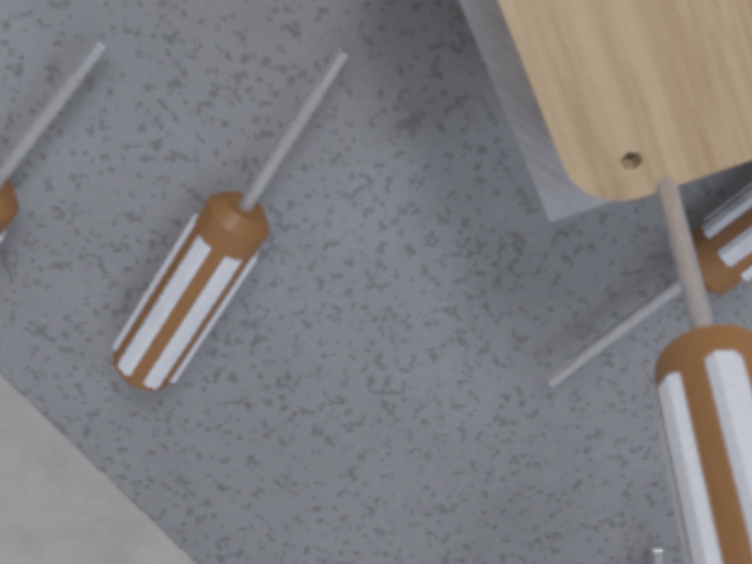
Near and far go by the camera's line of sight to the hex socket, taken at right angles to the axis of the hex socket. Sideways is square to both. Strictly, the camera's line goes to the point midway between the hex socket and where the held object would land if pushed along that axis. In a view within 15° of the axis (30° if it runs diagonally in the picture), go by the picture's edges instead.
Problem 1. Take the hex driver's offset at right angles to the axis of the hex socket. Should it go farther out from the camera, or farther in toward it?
Farther in toward the camera, 4 mm.

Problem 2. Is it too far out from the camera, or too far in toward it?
Too far out from the camera, 4 mm.

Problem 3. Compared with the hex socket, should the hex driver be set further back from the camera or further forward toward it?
Further forward

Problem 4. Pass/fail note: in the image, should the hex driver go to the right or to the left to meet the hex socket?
To the left

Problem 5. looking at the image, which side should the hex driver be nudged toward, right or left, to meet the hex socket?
left

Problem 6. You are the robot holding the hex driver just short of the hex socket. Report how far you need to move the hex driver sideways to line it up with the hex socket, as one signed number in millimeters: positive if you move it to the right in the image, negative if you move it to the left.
-4 mm

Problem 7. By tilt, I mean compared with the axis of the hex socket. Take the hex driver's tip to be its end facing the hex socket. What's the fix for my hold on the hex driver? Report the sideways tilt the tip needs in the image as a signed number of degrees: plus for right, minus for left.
-2°

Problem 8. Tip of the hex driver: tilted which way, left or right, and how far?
2° to the right
